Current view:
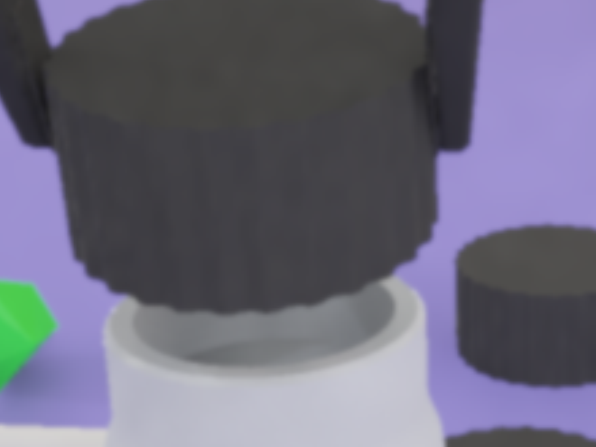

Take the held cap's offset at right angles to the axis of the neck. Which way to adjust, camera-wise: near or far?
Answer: Far.

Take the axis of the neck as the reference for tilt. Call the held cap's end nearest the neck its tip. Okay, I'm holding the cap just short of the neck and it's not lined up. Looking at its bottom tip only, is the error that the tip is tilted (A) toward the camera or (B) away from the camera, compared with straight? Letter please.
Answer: B

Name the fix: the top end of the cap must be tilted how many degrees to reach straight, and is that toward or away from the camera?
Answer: 7 degrees away from the camera

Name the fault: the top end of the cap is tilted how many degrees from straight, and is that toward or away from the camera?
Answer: 7 degrees toward the camera
